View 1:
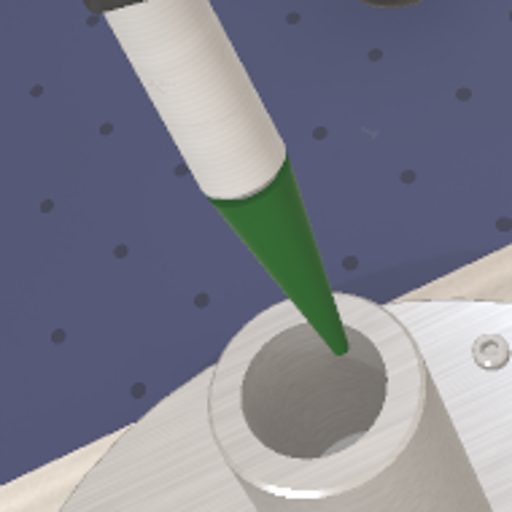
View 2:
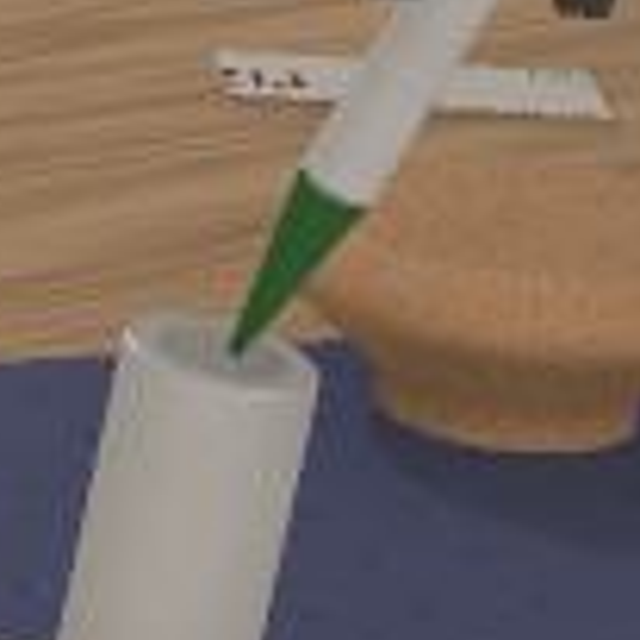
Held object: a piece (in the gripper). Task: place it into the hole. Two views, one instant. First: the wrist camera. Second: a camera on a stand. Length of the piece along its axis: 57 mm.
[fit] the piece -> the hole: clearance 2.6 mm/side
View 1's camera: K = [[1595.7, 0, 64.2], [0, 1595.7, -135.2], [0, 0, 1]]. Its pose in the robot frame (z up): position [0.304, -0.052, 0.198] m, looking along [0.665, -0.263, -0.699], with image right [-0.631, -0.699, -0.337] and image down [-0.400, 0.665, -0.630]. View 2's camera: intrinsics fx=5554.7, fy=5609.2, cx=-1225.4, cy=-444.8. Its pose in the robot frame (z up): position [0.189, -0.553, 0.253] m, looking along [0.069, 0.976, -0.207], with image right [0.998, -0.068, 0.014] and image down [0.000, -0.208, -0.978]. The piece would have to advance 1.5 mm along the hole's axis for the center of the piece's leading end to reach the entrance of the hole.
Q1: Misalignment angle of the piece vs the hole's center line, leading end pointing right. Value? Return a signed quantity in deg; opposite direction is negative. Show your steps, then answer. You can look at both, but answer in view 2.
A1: Leading end at (233, 352)
30 mm back along its center line: (398, 82)
If it were straight, that would be at (302, 46)
The difference has a component of 101.3 px right
At about 11.46 px/mm, that's 101.3 / 11.46 = 8.8 mm
Its back end leans asin(8.8 / 30) = 17° that way, so its leading end points left
Answer: -17

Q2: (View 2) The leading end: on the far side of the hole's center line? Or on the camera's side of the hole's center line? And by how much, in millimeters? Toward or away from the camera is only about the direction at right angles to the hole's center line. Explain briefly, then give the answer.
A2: View 2: leading end at (233, 352), hole at (222, 352)
View 1: leading end at (341, 349), hole at (313, 387)
Let g be the gap along the axis, d the offset away from view 2's camera, and s the offset to the right in view 2
s ≈ 0.9 mm
In view 2 it looks 0.2 mm out along the axis: 0.94 g + 0.34 d = 0.2
In view 1 it looks 3.5 mm across the axis (right is positive): -1.0 d + 0.03 s = 3.5
Solving: g = 1.5 mm, d = -3.5 mm
Answer: 3.5 mm to the camera's side

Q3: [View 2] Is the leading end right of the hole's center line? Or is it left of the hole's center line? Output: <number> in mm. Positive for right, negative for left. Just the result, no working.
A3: 0.9
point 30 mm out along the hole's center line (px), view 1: (190, 162)
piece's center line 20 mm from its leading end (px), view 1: (237, 157)
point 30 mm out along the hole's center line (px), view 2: (291, 48)
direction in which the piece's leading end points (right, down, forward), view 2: [-0.42, 0.86, 0.31]
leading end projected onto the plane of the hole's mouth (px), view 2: (230, 367)
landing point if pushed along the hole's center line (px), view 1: (346, 358)

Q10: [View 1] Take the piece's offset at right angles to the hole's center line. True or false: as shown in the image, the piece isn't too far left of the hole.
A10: True
